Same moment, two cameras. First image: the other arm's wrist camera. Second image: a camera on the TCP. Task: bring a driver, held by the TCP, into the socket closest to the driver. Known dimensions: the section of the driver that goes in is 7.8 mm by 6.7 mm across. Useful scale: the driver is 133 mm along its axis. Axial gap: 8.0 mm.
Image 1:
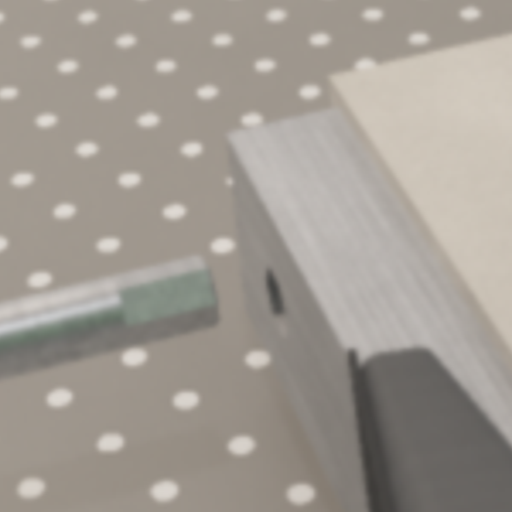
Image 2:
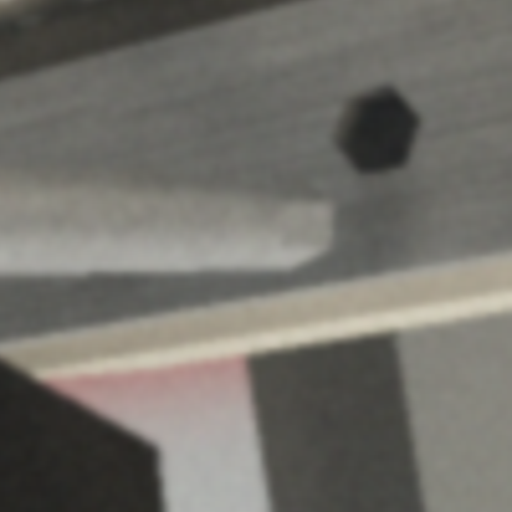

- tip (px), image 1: (211, 289)
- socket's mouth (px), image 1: (276, 301)
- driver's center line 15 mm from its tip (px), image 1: (72, 324)
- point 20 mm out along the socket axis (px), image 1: (100, 346)
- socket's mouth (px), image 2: (376, 129)
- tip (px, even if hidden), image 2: (298, 222)
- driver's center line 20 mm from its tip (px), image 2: (180, 221)
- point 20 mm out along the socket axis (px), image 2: (265, 122)
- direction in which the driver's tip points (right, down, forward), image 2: [0.64, -0.01, 0.77]
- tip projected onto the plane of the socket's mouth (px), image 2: (341, 222)
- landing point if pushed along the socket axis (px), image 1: (283, 271)

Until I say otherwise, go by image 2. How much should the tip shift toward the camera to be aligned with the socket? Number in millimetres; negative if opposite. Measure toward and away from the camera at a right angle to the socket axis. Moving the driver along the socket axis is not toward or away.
2.8

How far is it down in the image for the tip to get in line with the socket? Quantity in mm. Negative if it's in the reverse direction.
-8.2

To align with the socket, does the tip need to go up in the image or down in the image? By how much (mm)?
8.2 mm up

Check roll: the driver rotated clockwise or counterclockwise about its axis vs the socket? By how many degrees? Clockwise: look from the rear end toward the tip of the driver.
14° counterclockwise

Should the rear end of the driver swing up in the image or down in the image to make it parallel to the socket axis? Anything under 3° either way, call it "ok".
ok

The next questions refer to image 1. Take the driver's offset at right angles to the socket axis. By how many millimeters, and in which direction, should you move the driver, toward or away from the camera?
8.1 mm away from the camera
